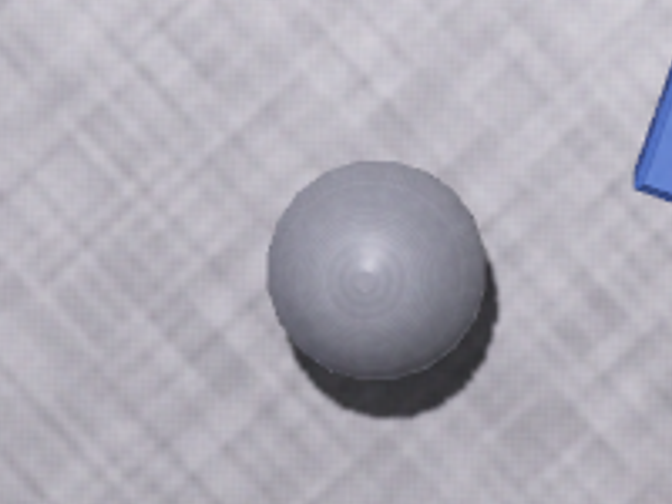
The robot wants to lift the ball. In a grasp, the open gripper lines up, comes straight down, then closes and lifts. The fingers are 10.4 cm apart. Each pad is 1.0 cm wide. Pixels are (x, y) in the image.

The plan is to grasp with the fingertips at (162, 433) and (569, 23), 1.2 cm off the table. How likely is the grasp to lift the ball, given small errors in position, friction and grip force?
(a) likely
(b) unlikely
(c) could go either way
a
